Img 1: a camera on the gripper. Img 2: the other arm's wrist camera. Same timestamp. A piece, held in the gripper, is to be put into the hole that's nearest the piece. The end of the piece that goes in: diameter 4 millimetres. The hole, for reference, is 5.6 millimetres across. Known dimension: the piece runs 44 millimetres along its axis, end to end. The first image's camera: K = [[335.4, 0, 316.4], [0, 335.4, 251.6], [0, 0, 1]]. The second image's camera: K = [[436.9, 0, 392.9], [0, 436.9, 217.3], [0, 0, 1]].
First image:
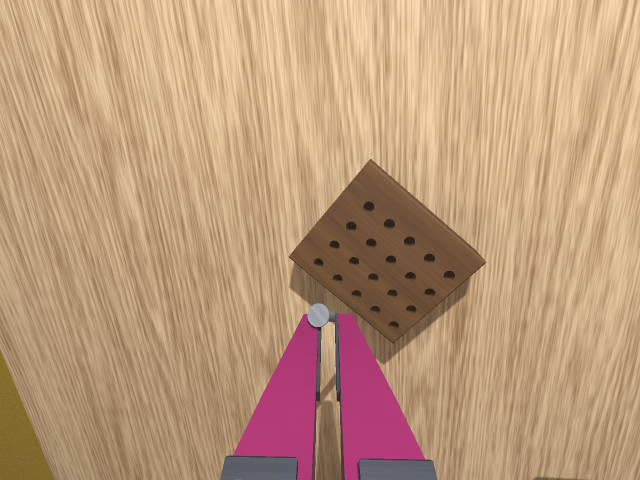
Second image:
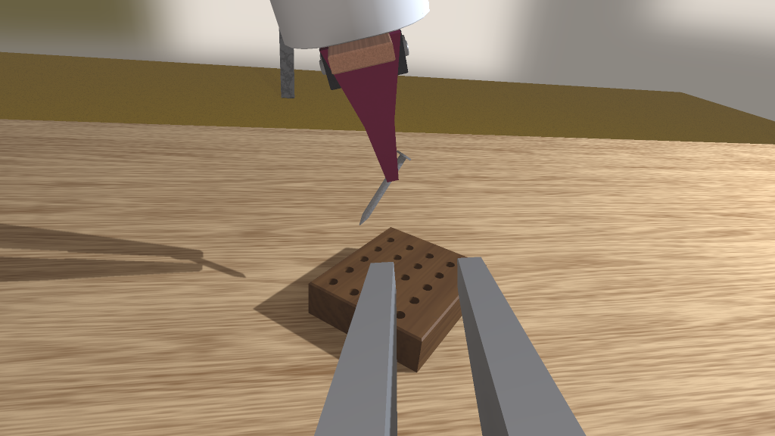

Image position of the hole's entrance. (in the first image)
(356, 294)
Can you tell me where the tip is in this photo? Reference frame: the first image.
(353, 320)
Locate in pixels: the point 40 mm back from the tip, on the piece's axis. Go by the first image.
(322, 315)
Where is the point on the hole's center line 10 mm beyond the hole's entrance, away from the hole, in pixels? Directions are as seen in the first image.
(355, 303)
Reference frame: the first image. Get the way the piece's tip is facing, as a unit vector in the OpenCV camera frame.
[0.39, 0.22, 0.89]
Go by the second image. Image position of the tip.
(359, 225)
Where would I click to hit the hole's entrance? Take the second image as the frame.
(363, 258)
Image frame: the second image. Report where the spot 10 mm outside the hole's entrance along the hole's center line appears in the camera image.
(364, 243)
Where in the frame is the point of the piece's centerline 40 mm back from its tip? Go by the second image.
(399, 161)
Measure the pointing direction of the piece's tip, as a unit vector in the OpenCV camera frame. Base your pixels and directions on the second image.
[-0.54, 0.84, 0.11]
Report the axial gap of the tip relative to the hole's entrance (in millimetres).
21.8 mm
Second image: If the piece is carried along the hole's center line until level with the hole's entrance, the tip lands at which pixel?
(357, 258)
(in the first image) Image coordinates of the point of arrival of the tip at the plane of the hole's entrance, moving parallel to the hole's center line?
(356, 300)
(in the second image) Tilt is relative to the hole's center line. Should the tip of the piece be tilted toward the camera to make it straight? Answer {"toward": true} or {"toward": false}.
{"toward": false}
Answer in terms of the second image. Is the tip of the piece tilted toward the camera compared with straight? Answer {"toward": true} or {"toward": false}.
{"toward": true}
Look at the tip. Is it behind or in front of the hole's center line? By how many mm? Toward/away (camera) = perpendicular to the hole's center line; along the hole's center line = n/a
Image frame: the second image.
In front, 0.4 mm
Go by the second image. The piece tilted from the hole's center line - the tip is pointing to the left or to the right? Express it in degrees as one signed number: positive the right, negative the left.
-28
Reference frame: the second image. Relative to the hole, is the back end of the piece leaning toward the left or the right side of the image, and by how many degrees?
Toward the right side, 28 degrees
